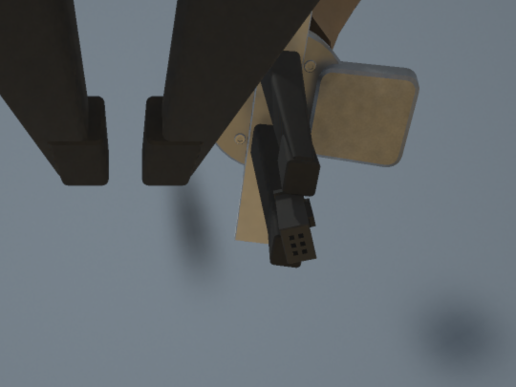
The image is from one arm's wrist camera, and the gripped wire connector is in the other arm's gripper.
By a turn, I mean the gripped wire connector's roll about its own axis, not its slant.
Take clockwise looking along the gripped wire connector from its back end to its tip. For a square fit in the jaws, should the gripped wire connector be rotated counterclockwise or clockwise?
Counterclockwise
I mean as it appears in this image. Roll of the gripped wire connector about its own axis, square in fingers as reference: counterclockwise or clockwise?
Counterclockwise
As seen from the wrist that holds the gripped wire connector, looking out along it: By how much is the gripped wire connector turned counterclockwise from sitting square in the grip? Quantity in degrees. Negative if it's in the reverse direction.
-21
